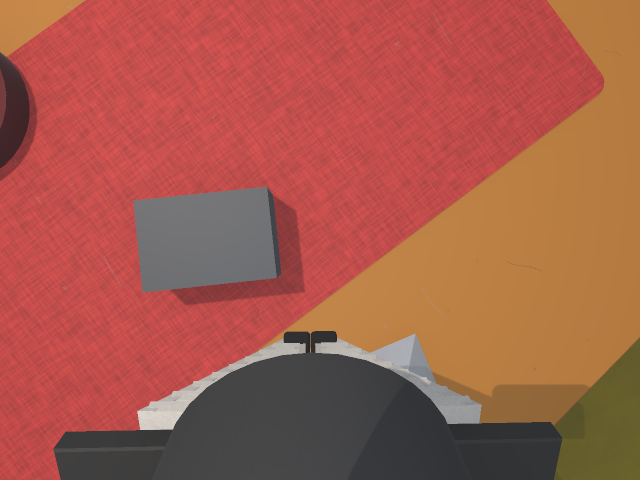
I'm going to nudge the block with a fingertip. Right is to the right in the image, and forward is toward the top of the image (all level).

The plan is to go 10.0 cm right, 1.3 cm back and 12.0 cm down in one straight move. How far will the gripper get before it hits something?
All the way
